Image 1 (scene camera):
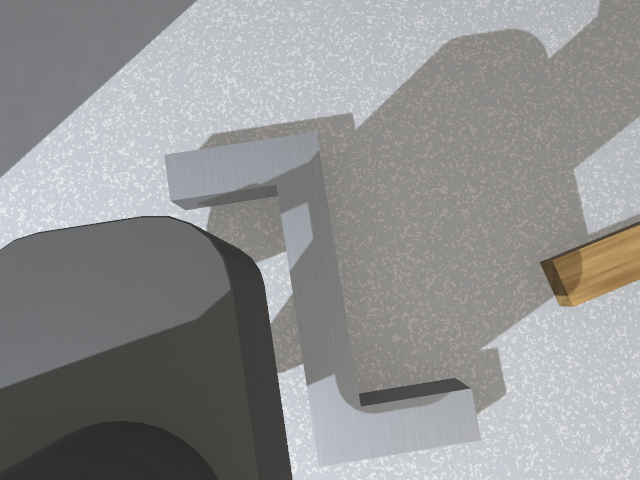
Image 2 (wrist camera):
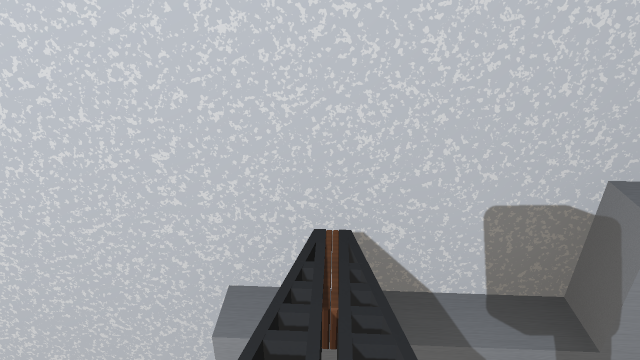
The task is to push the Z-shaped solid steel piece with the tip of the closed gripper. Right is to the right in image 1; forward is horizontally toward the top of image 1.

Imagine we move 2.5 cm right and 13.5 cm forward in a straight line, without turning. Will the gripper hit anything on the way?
Yes.
